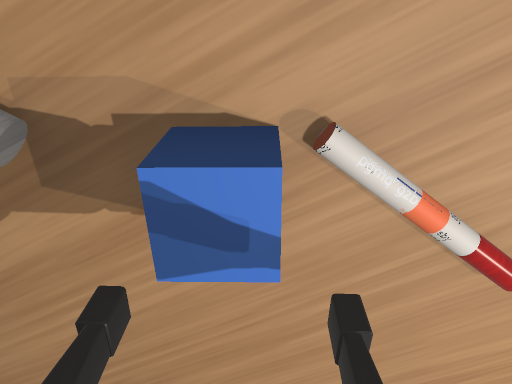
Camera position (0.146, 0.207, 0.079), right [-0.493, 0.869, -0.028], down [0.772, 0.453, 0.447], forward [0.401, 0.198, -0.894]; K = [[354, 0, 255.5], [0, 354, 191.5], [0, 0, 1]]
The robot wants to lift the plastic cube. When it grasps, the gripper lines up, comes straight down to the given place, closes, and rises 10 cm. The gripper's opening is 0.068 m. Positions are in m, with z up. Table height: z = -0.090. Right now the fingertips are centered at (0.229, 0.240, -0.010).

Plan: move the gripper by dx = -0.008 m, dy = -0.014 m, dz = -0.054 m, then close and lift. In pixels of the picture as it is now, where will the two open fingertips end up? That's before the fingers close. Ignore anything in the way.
(147, 194) and (294, 199)

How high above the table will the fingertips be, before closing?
0.026 m

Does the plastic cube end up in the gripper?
Yes.

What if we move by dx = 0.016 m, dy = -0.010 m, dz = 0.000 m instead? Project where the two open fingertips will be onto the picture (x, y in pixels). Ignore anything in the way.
(87, 320) and (279, 327)

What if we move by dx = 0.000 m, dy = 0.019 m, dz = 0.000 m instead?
(179, 323) and (373, 330)
